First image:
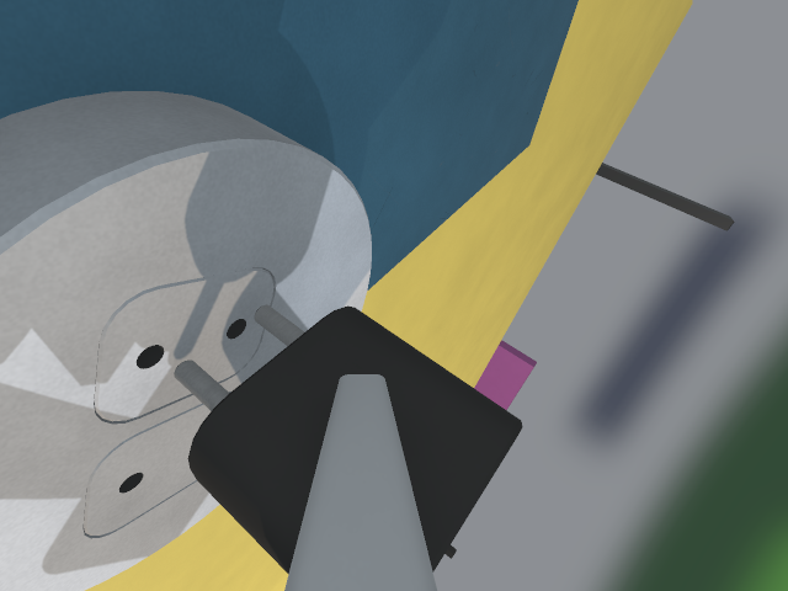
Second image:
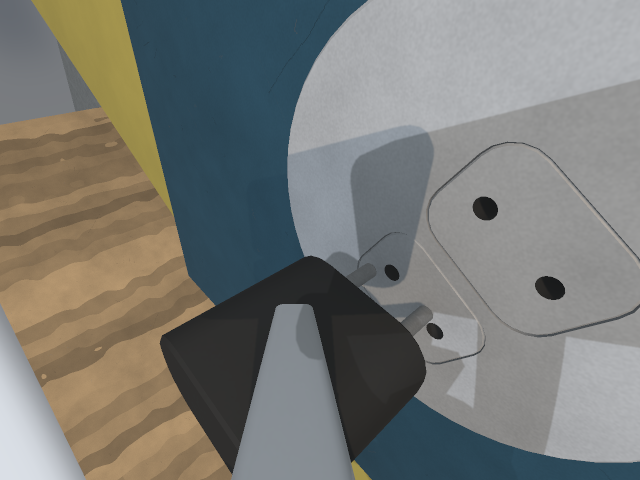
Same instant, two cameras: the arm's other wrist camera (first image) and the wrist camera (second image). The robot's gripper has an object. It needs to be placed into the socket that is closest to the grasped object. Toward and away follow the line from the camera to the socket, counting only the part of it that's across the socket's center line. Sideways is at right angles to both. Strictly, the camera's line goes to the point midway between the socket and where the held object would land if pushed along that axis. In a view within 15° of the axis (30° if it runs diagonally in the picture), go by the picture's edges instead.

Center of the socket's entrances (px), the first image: (197, 341)
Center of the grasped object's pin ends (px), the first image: (224, 338)
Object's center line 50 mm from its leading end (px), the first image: (425, 504)
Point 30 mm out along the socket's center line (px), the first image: (308, 436)
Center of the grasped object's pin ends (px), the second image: (397, 289)
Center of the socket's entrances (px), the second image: (412, 301)
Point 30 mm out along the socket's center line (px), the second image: (334, 366)
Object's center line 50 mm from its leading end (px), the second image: (240, 409)
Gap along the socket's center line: 0.002 m
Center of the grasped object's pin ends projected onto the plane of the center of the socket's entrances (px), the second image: (401, 286)
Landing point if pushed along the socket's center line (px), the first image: (218, 334)

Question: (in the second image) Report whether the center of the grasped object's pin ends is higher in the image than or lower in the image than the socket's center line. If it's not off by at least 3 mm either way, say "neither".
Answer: Higher

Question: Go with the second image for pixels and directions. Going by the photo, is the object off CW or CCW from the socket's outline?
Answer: It's off 25° CCW.

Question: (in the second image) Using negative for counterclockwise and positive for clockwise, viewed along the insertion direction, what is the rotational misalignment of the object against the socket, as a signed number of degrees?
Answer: -25°

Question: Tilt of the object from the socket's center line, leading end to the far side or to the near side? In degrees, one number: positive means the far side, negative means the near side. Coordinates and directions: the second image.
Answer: 0

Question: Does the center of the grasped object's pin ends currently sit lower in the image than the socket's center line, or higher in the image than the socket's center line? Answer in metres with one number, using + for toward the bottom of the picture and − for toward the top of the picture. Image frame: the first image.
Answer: -0.004

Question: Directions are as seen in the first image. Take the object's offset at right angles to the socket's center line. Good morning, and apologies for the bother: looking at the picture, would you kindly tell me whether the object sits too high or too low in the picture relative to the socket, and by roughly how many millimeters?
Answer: Too high, by 4 mm
